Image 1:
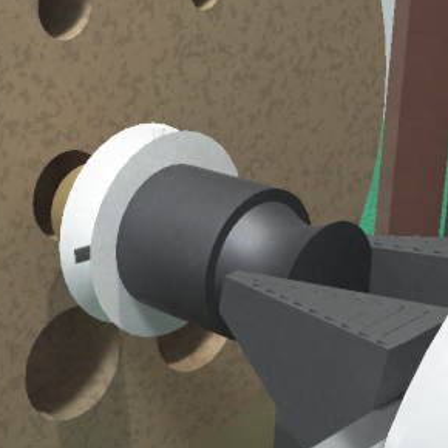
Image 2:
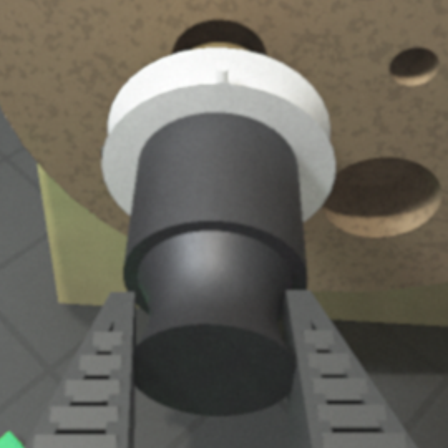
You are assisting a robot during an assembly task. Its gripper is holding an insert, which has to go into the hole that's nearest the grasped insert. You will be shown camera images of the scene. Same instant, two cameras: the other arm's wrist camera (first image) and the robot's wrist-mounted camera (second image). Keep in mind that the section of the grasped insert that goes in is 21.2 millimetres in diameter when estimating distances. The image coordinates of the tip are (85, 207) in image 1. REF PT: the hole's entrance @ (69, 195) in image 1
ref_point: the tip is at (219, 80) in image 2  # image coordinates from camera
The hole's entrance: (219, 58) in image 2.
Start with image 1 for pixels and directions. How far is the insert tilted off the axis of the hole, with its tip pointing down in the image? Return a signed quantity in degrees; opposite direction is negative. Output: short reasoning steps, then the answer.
Tip at (85, 207)
50 mm back along its center line: (248, 262)
If it were straight, that would be at (248, 262)
The difference has a component of 0.1 px up in the image
At about 5.13 px/mm, that's 0.1 / 5.13 = 0.0 mm
Its tail end leans asin(0.0 / 50) = 0° that way
Answer: 0
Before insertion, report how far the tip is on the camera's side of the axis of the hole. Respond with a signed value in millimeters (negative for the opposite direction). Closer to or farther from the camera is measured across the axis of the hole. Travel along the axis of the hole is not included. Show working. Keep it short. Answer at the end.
Image 1: tip at (85, 207), hole at (69, 195)
Image 2: tip at (219, 80), hole at (219, 58)
Let g be the gap along the axis, d the offset away from image 1's camera, and s the offset downward in image 1
s ≈ 1.4 mm
In image 1 it looks 4.3 mm out along the axis: 0.66 g + 0.75 d = 4.3
In image 2 it looks 0.3 mm across the axis (right is positive): 0.9 d - 0.44 s = 0.3
Solving: g = 5.4 mm, d = 1.0 mm
Answer: -1.0
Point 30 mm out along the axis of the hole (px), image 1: (158, 225)
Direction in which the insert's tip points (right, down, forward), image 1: [-0.62, -0.30, 0.73]
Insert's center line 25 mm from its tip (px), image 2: (217, 161)
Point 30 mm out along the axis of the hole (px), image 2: (216, 153)
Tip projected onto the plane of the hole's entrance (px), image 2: (220, 64)
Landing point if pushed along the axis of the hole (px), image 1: (70, 202)
